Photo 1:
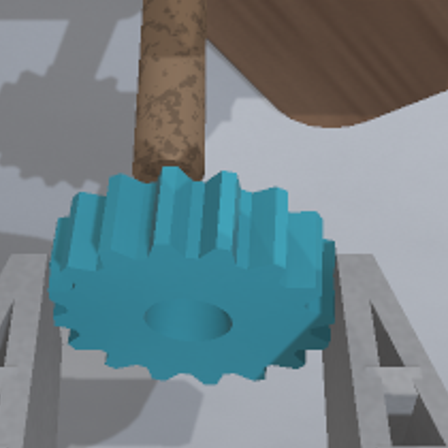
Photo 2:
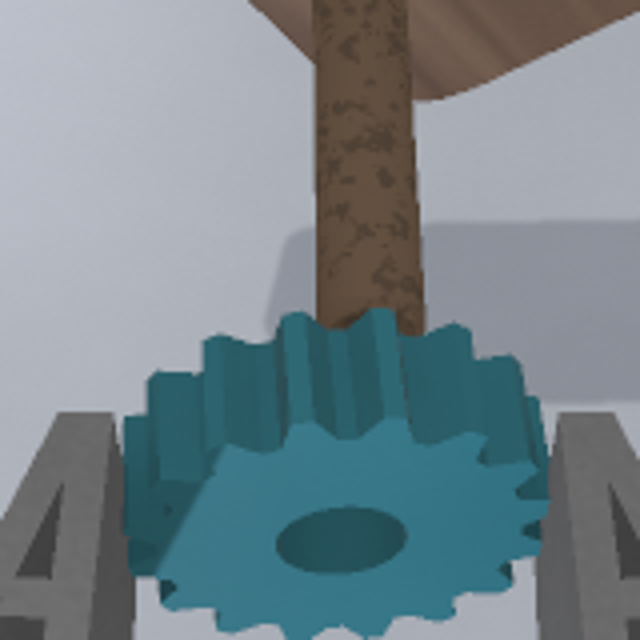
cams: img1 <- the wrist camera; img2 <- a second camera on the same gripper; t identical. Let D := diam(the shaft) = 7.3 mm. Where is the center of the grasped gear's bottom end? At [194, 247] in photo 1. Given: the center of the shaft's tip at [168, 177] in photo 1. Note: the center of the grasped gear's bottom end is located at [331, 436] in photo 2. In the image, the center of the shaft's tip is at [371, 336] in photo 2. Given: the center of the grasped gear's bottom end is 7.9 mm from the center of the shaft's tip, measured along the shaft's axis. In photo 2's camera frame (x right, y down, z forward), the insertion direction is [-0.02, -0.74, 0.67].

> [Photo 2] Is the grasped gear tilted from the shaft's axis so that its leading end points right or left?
Left

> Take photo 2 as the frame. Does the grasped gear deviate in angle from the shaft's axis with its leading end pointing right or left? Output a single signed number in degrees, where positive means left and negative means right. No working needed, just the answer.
4

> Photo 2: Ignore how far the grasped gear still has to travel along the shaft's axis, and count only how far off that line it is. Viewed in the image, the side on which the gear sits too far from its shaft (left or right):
Left

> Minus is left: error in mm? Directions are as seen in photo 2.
-3 mm

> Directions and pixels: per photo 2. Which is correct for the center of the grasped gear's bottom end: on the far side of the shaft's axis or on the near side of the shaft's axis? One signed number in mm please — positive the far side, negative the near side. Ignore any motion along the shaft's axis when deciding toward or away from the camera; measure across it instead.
0

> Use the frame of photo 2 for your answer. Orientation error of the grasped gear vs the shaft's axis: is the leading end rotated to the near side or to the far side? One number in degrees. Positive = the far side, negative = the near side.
1

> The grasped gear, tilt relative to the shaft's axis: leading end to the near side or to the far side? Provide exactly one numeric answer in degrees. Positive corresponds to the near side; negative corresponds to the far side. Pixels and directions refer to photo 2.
-1
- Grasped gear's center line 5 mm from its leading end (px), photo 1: [190, 293]
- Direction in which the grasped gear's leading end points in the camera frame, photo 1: [0.08, -0.77, 0.64]
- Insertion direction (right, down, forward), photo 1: [0.02, -0.75, 0.66]
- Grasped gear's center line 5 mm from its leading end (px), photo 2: [337, 503]
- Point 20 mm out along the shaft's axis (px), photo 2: [381, 606]
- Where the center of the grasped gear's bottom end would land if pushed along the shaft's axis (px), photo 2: [329, 335]
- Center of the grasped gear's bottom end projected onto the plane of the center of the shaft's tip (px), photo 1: [196, 179]

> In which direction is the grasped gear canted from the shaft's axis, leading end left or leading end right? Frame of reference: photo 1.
Right

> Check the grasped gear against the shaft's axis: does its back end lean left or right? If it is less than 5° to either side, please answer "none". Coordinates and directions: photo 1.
none
